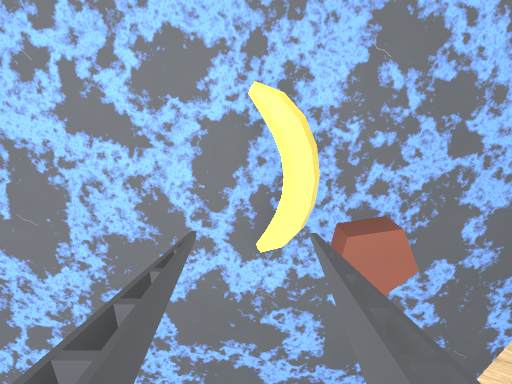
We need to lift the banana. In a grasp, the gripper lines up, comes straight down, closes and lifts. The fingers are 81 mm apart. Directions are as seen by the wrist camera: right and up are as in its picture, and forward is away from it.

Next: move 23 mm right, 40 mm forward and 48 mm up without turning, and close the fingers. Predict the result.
It's held firmly, and lifts cleanly.

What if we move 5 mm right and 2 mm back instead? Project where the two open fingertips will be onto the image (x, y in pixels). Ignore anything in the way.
[202, 234] and [318, 236]

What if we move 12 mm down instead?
[196, 250] and [310, 252]
